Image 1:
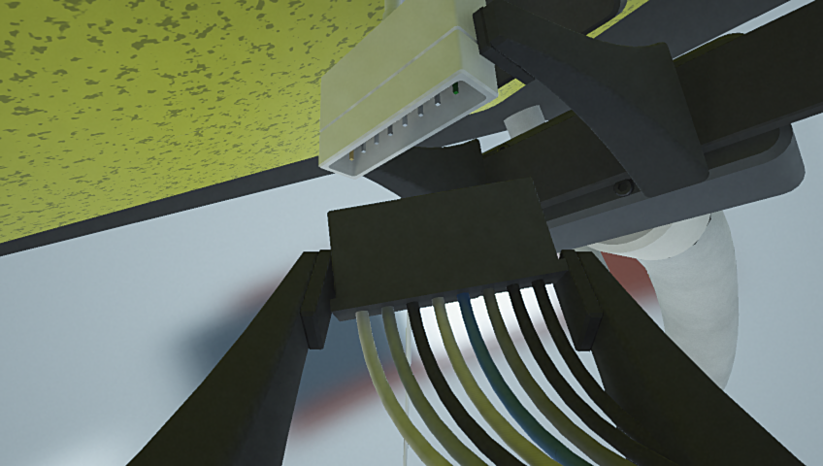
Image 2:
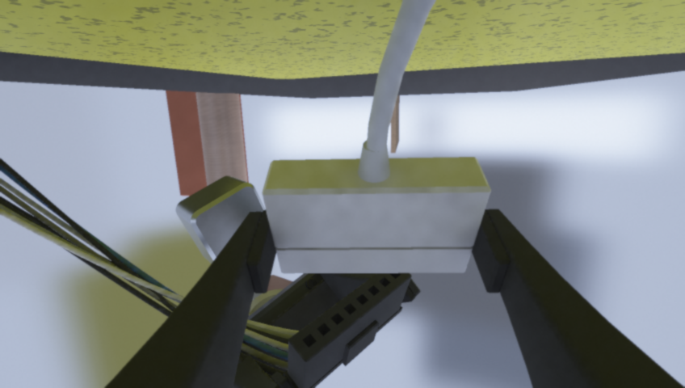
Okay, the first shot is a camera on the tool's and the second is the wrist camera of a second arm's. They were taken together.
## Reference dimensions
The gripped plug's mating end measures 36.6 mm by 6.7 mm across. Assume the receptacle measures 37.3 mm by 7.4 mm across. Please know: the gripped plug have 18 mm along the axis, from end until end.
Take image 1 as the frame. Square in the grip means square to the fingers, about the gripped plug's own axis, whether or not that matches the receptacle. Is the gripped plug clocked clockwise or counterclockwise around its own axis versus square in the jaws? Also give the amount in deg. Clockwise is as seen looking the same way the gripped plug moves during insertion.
Counterclockwise, 0.6 degrees
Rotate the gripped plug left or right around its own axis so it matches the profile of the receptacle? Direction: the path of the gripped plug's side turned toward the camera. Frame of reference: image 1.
Left
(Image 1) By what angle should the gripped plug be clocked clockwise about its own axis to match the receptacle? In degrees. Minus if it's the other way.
-43.9
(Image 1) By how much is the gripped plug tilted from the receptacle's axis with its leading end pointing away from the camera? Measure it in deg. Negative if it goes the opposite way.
4.4
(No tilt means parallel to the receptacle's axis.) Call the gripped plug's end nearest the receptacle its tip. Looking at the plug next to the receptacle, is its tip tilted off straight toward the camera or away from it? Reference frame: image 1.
Its tip is tilted off away from the camera.
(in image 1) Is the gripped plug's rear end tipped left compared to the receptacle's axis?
No
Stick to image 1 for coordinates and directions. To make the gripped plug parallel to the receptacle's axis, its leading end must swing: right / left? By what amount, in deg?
Right, 7.0 degrees
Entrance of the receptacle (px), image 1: x=397, y=136
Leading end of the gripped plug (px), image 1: x=430, y=201
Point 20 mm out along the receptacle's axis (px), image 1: x=402, y=235
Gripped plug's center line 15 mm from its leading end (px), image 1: x=446, y=279
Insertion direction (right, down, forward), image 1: [-0.05, -0.94, 0.33]
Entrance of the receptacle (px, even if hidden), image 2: x=371, y=255
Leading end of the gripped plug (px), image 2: x=356, y=304
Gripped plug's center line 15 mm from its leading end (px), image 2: x=349, y=335
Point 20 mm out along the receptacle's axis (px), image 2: x=369, y=303
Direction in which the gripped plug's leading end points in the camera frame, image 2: [0.11, -0.76, -0.64]
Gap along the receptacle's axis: 1.38 cm
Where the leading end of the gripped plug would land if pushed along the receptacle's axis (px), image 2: x=355, y=269
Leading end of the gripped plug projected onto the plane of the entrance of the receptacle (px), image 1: x=425, y=136
